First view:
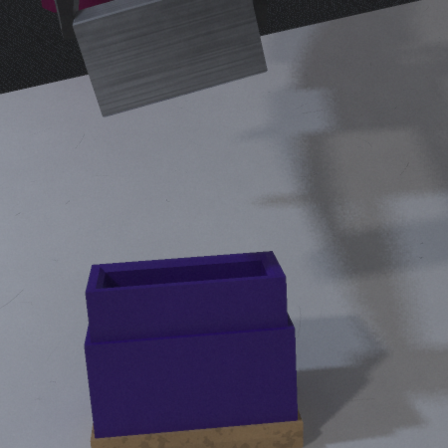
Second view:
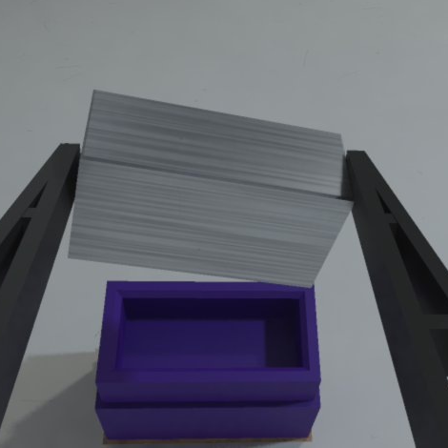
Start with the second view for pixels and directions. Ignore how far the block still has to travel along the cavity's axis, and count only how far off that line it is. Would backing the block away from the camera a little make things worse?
No
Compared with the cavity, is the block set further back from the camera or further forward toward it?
Further forward
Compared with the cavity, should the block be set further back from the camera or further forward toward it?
Further back
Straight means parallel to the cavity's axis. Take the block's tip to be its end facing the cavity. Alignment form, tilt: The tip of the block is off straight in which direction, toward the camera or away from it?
The tip is off straight by 10.4° toward the camera.
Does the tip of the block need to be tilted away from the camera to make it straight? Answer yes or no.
yes
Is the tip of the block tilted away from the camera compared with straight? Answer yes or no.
no
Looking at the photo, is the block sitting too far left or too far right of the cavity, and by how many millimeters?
Too far left, 4 mm
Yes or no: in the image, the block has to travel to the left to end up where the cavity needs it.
No
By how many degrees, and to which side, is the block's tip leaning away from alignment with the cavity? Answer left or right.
12.0 degrees, left
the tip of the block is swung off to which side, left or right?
left
